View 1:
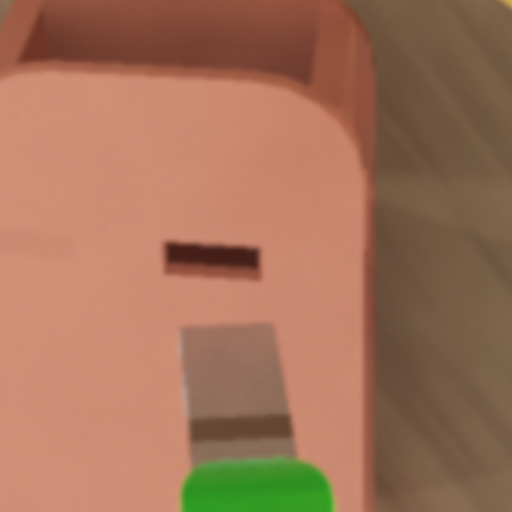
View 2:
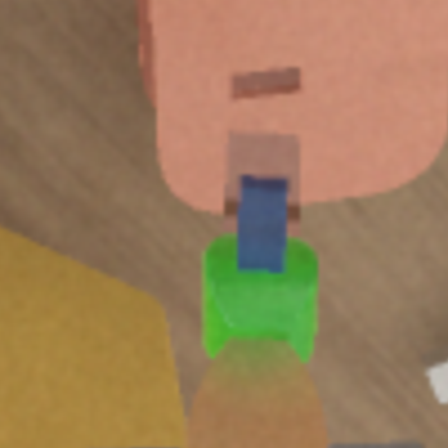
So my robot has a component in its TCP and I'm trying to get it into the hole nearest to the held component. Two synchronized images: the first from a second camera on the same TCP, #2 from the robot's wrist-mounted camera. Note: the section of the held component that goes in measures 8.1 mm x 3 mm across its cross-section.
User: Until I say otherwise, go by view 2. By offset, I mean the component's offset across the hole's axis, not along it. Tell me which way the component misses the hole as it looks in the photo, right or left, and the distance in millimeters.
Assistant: Left, 3 millimeters

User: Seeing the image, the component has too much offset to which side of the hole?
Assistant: The left

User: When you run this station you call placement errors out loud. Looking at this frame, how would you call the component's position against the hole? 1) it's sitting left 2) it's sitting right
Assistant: 1

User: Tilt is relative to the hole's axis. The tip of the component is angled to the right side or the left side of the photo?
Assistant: It is angled to the right side.

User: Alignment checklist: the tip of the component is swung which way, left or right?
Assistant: right

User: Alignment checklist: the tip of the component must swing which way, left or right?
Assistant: left
